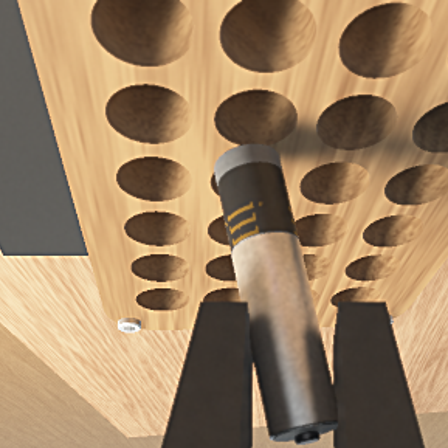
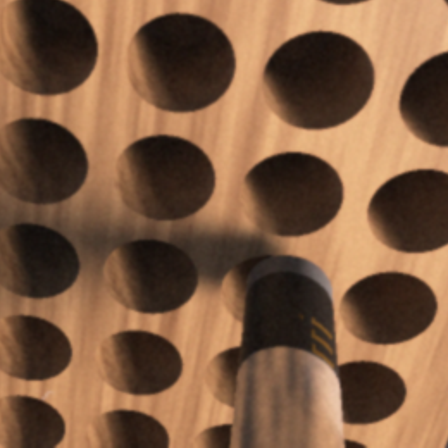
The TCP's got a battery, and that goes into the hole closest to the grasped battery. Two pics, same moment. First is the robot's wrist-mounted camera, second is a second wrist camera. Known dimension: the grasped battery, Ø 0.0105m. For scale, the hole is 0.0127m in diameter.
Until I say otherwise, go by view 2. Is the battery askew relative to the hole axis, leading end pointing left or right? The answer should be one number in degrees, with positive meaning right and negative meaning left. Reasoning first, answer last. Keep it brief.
Leading end at (288, 288)
20 mm back along its center line: (287, 427)
If it were straight, that would be at (313, 439)
The difference has a component of 24.3 px left
At about 10.43 px/mm, that's 24.3 / 10.43 = 2.3 mm
Its rear end leans asin(2.3 / 20) = 7° that way, so its leading end points right
Answer: 7
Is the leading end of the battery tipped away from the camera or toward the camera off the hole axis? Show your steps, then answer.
If it were straight, the battery would be seen about 44° from end-on
It's seen about 39° from end-on
Its rear end leans 44 - 39 = 5° toward the camera, so its leading end points away from the camera
Answer: away
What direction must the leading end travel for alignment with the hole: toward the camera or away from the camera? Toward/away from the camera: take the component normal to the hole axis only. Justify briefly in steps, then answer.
View 2: leading end at (288, 288), hole at (268, 293)
View 1: leading end at (246, 162), hole at (256, 119)
Let g be the gap along the axis, d the offset away from view 2's camera, and s the offset to the right in view 2
s ≈ 2.6 mm
In view 2 it looks -0.4 mm out along the axis: 0.69 g + 0.72 d - 0.01 s = -0.4
In view 1 it looks 6.1 mm out along the axis: 0.77 g - 0.64 d + 0.09 s = 6.1
Solving: g = 4.0 mm, d = -4.4 mm
Answer: away
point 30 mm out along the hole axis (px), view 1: (270, 298)
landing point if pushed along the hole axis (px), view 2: (285, 265)
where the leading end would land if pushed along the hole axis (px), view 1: (245, 141)
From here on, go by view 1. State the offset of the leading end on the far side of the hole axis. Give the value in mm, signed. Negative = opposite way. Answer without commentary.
4.7
